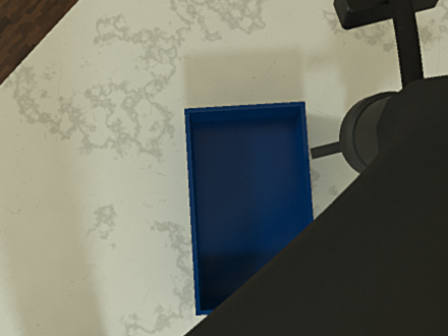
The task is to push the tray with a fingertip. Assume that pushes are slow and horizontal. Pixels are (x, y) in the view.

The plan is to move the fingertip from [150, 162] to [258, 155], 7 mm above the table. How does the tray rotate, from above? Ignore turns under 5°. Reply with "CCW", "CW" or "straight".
CW
